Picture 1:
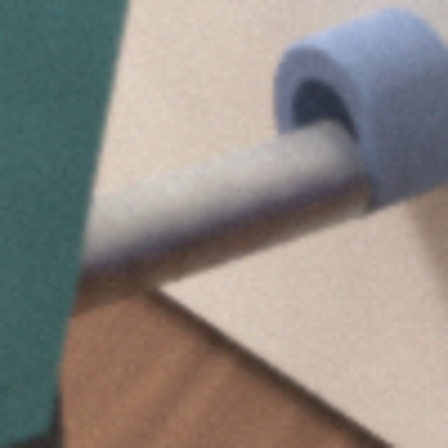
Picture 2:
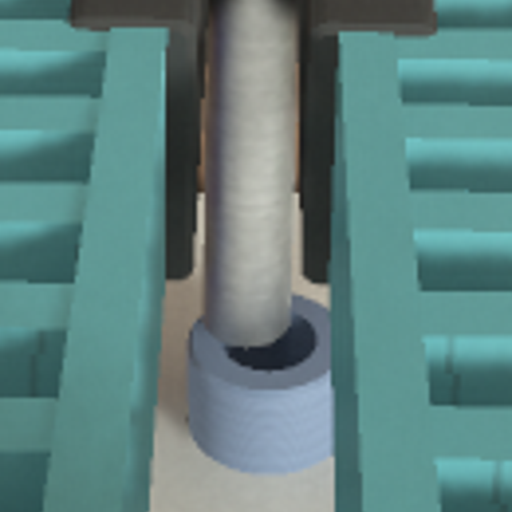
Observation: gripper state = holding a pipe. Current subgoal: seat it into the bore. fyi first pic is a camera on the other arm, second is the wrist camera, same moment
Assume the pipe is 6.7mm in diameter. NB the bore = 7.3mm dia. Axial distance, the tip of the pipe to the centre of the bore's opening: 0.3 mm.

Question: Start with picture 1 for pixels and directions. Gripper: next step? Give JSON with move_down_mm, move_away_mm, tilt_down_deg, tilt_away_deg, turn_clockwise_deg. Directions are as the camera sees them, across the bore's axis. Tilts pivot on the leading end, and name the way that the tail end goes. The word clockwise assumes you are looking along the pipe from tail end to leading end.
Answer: {"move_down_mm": -2.7, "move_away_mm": 0.3, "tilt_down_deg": 2, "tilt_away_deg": 0, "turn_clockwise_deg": 0}
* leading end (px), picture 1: [339, 170]
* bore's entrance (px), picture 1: [325, 131]
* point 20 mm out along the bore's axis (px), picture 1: [67, 227]
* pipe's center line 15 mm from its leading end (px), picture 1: [145, 235]
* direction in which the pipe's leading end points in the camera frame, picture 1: [0.83, -0.28, 0.47]
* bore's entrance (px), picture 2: [268, 339]
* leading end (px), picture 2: [246, 318]
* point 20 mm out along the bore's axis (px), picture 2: [269, 113]
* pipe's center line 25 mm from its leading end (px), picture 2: [252, 40]
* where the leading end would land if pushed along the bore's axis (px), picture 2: [246, 320]
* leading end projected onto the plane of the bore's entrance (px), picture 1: [342, 169]
